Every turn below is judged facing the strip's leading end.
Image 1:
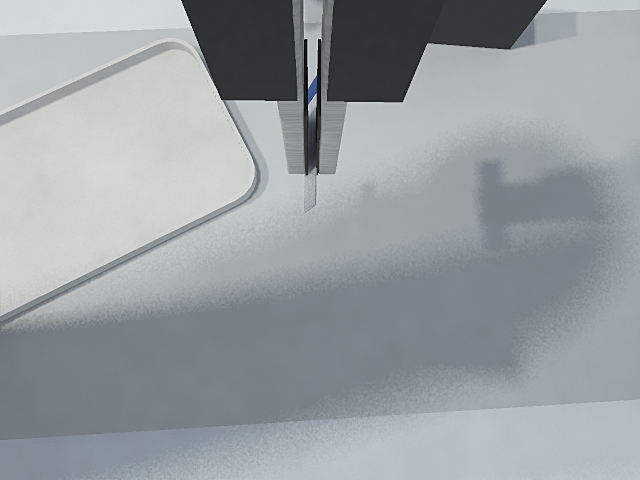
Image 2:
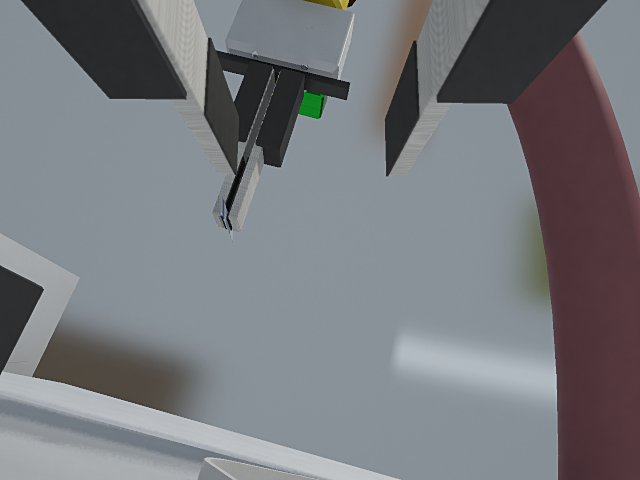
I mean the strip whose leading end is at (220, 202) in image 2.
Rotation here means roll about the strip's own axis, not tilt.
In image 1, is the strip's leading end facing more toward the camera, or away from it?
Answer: Away
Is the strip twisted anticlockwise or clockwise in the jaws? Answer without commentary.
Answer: Anticlockwise
